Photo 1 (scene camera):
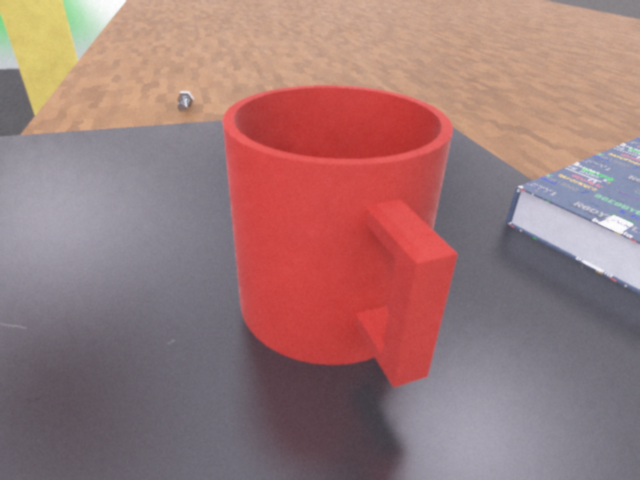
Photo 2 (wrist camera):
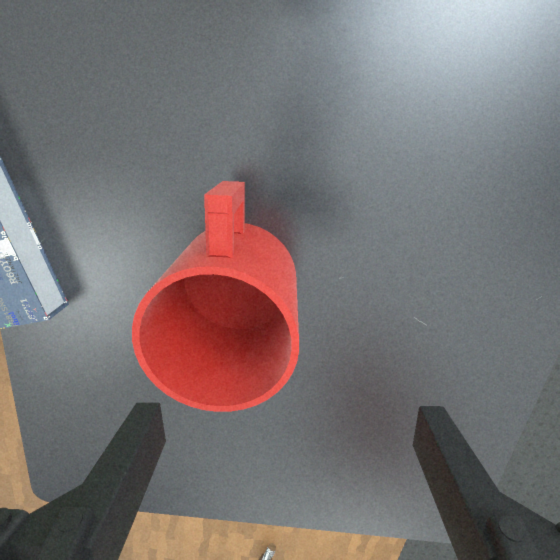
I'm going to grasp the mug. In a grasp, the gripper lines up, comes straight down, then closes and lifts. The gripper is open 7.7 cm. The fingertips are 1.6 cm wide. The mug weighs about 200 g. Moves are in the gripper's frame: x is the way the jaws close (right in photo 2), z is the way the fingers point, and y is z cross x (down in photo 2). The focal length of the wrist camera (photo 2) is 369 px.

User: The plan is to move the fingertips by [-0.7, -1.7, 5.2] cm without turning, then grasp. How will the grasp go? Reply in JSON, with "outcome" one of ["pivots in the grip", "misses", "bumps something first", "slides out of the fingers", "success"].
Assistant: {"outcome": "misses"}

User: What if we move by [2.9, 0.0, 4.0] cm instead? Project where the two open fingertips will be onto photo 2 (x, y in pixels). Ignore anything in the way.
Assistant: [264, 351] and [455, 353]

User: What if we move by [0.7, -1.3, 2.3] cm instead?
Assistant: [198, 347] and [419, 349]

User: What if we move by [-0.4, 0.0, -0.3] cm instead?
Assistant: [145, 431] and [404, 435]
